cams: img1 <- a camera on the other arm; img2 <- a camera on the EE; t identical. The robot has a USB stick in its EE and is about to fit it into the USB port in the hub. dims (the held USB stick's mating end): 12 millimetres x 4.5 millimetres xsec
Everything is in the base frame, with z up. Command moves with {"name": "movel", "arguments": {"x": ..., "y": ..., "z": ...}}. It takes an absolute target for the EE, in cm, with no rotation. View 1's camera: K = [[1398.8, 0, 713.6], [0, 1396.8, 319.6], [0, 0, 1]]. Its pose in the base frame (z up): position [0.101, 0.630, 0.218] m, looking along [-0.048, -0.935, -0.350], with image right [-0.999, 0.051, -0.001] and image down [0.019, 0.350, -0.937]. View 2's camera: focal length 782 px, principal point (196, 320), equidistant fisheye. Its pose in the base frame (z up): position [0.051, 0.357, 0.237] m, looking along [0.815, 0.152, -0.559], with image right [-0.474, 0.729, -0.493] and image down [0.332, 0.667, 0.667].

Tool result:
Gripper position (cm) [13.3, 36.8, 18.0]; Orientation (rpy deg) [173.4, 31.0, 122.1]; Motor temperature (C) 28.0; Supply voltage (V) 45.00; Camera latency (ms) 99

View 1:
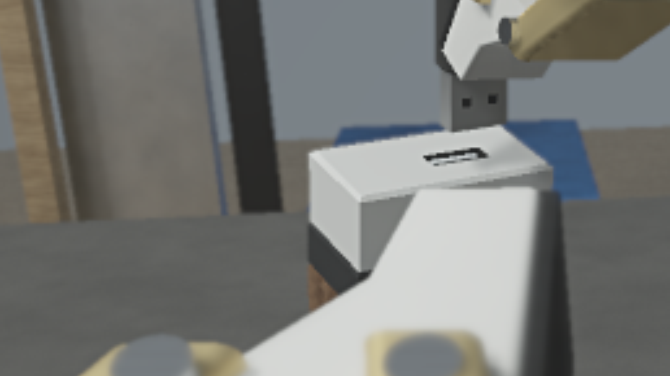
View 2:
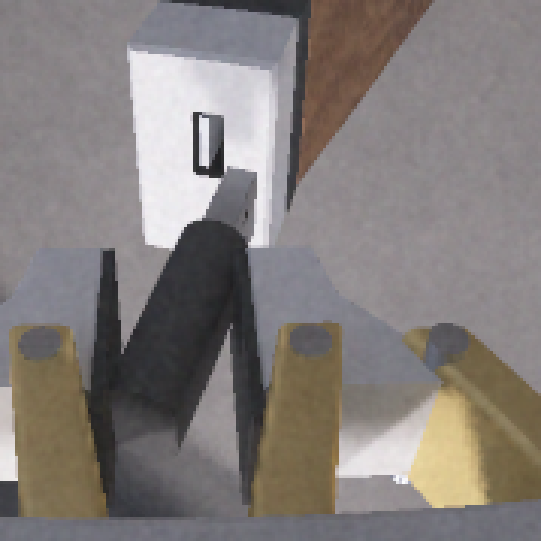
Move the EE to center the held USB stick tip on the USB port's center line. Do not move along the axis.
{"name": "movel", "arguments": {"x": 13.7, "y": 36.1, "z": 18.2}}
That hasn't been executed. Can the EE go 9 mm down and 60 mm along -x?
{"name": "movel", "arguments": {"x": 7.3, "y": 36.8, "z": 17.1}}
